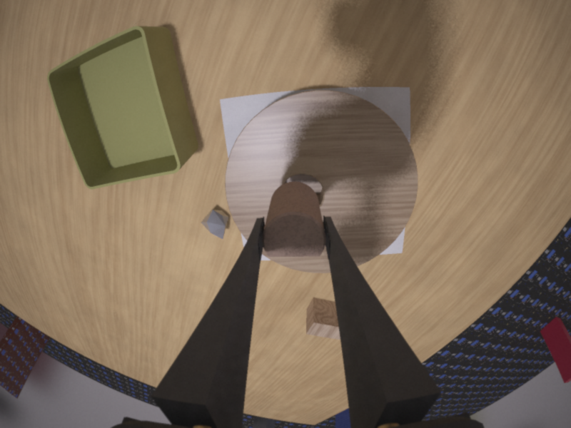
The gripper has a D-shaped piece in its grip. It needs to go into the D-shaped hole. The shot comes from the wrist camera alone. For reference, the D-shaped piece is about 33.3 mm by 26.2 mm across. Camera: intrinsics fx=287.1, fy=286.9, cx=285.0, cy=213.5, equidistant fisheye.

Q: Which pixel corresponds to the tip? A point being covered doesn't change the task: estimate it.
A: (294, 204)
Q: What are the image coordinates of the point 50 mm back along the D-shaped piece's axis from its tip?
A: (294, 237)
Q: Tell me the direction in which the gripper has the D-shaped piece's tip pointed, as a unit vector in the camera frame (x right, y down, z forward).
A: [0.03, -0.39, 0.92]
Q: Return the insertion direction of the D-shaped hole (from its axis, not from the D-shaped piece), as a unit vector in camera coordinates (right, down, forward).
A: [0.08, -0.42, 0.90]
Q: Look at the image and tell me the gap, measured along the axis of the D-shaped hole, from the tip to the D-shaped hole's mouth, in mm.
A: 28.1 mm
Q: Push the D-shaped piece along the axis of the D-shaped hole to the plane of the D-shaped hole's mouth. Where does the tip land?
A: (296, 190)
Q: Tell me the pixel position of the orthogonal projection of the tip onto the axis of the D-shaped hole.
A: (301, 209)
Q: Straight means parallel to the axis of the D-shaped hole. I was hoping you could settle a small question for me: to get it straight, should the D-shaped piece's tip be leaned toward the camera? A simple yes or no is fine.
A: Yes
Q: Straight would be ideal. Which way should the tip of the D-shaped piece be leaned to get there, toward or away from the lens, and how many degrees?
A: Toward the lens, 2°
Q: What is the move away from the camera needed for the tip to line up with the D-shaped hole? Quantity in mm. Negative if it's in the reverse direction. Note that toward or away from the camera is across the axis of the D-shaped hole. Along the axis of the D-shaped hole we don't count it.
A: 3.7
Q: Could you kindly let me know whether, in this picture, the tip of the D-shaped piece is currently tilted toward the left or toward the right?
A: The tip is tilted toward the left.
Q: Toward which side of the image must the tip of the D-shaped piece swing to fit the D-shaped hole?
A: Right
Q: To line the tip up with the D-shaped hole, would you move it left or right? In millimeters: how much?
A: right, 4.9 mm
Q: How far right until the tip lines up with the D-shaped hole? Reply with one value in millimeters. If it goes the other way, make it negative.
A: 4.9
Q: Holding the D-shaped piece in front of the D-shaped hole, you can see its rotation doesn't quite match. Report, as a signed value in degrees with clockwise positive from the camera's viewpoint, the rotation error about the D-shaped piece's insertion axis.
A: +4 degrees
